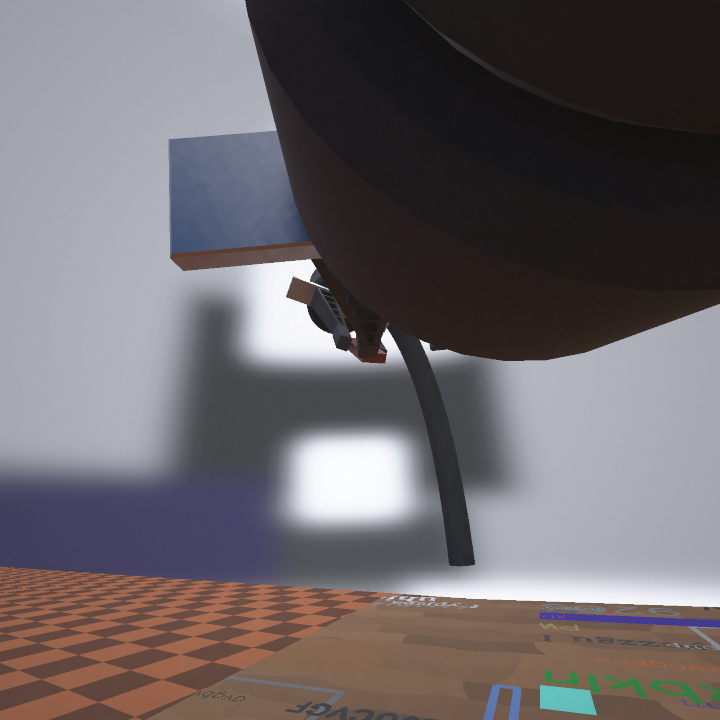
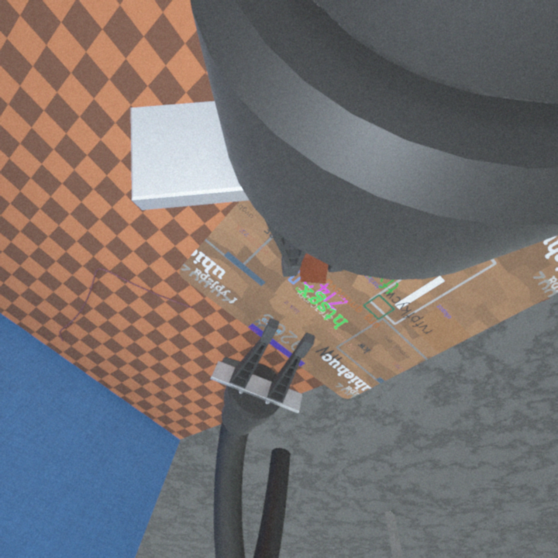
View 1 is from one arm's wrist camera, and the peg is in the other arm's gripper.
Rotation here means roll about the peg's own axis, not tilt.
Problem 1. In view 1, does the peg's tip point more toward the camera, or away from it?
toward
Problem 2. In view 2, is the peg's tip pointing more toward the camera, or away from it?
away
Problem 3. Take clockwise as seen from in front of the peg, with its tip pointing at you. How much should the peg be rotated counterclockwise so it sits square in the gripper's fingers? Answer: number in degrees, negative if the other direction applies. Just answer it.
-13
